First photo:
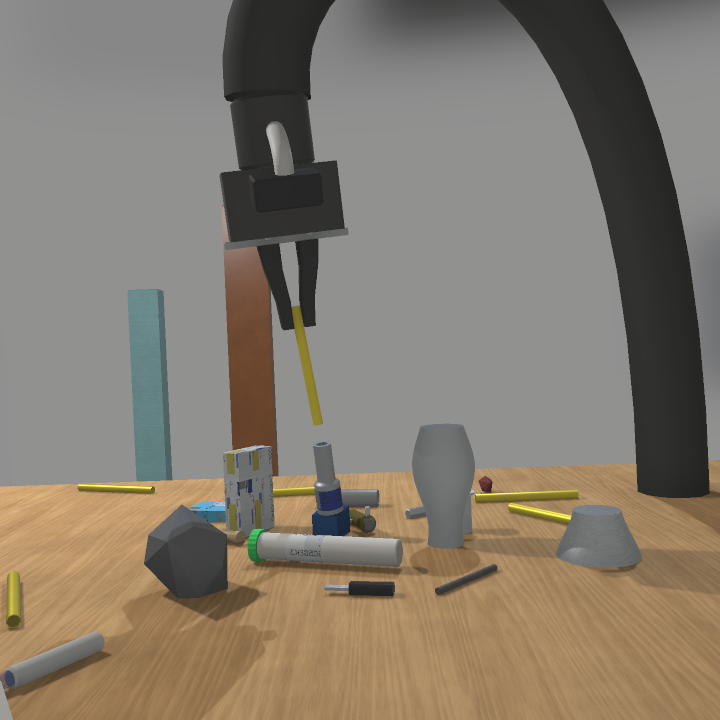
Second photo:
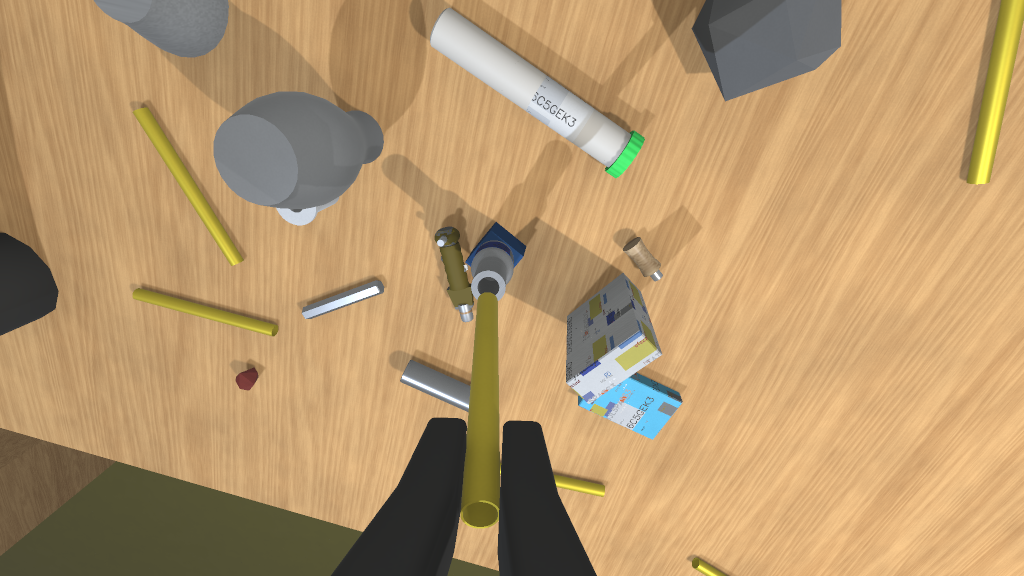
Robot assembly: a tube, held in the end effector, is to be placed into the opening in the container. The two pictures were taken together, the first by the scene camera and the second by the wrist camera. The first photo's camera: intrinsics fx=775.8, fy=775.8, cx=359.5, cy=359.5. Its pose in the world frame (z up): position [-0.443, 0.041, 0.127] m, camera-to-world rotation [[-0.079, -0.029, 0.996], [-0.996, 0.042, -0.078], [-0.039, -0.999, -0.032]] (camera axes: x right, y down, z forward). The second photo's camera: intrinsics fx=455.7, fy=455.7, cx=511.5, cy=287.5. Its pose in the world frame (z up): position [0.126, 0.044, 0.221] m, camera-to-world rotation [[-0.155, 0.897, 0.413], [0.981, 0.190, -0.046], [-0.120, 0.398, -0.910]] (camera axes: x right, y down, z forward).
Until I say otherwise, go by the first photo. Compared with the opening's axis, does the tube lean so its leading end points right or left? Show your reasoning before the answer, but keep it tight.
Leading end at (318, 424)
50 mm back along its center line: (306, 366)
If it were straight, that would be at (310, 366)
The difference has a component of 4.0 px left
At about 1.2 px/mm, that's 4.0 / 1.2 = 3.3 mm
Its back end leans asin(3.3 / 50) = 4° that way, so its leading end points right
Answer: Right

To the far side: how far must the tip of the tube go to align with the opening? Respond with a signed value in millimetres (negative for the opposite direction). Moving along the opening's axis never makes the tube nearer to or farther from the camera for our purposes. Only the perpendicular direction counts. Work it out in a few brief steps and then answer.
The first photo: leading end at (318, 424), opening at (321, 443)
The second photo: leading end at (487, 301), opening at (488, 287)
Let g be the gap along the axis, d the offset away from the first photo's camera, and s the offset to the right in the first photo
s ≈ -0.8 mm
In the first photo it looks 16.5 mm out along the axis: 0.96 g + 0.29 d = 16.5
In the second photo it looks 5.7 mm out along the axis: 0.27 g + 0.96 d + 0.04 s = 5.7
Solving: g = 16.8 mm, d = 1.2 mm
Answer: -1.2

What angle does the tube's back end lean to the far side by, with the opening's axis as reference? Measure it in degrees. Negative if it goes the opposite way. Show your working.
If it were straight, the tube would be seen about 75° from end-on
It's seen about 83° from end-on
Its back end leans 83 - 75 = 8° to the far side, so its leading end points to the near side
Answer: 8
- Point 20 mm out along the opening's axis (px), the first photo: (318, 421)
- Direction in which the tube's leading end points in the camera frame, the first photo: [0.19, 0.98, 0.05]
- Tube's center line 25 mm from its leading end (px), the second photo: (486, 331)
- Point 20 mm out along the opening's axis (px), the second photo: (485, 300)
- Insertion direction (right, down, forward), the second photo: [0.01, -0.27, 0.96]
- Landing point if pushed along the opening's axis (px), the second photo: (489, 290)
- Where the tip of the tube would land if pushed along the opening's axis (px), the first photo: (320, 443)
